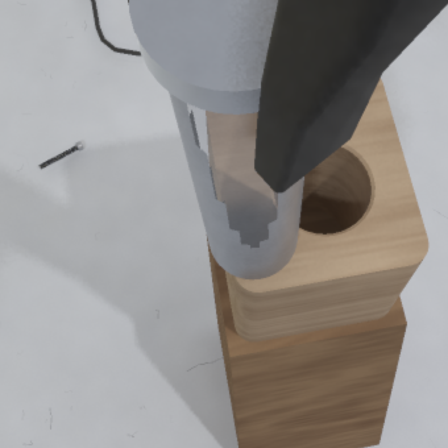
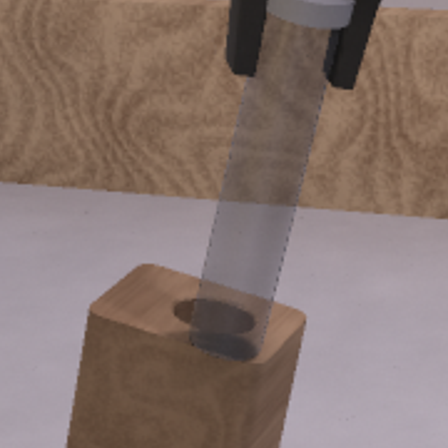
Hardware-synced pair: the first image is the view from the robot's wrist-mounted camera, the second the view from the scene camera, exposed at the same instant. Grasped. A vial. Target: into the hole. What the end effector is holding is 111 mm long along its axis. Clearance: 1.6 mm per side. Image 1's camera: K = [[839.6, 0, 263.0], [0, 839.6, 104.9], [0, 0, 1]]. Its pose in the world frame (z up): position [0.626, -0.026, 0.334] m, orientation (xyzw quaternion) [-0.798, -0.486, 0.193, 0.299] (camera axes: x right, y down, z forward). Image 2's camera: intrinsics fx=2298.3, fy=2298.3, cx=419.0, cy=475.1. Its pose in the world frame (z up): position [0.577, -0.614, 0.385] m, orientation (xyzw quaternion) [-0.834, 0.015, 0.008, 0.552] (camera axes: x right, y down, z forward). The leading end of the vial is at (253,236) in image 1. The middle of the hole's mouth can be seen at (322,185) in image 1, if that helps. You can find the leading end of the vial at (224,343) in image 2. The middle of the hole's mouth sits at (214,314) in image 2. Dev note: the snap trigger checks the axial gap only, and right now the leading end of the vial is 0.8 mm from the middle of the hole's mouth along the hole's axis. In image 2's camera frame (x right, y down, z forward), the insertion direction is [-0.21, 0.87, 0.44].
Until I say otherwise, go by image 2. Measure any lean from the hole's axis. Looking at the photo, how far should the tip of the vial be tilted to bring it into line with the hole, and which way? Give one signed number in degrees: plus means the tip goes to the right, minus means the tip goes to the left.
2°

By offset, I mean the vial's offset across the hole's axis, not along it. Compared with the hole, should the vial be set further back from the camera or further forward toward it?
Further back

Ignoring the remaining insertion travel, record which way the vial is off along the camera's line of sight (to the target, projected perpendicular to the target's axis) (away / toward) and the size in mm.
Toward, 22 mm

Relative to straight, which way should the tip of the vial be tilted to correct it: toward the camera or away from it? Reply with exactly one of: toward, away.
toward

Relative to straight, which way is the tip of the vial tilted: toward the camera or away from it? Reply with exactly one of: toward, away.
away

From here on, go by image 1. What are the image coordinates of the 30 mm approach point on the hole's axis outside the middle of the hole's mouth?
(335,135)

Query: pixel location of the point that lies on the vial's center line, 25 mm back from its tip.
(250,205)

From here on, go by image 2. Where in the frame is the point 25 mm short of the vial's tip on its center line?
(242,268)

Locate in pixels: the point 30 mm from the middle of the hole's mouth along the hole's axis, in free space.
(232,222)

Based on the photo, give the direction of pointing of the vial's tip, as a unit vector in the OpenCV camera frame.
[-0.25, 0.84, 0.49]

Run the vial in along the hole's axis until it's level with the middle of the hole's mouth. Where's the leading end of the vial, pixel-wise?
(223,346)

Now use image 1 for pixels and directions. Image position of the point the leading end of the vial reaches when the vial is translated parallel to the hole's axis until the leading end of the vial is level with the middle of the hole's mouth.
(253,237)

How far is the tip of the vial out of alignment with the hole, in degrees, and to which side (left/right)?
2 degrees, right

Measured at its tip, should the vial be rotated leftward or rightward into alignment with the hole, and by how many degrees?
Leftward, 2°

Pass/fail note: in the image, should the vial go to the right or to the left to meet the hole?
To the right

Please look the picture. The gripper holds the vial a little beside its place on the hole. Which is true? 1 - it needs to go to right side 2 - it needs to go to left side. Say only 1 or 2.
1
